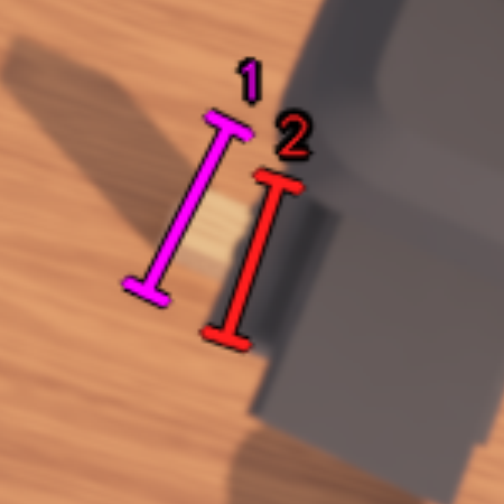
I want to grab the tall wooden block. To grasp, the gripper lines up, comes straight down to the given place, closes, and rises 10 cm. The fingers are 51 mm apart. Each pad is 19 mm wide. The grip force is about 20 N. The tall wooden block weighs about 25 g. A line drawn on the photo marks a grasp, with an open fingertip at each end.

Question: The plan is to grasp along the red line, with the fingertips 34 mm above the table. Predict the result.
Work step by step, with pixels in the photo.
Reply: Open fingertips: (226, 338) and (278, 181)
Way in: clear.
The fingers overlap it by 37 mm from their tips.
Width at the pads: 16 mm
Once gripped, the pads press on it head-on.
Weight: about 25 g
Center of mass: (225, 244), 11 mm horizontally from the middle of where it's gripped
The pads can hold that.
Answer: It's held firmly, and lifts cleanly.
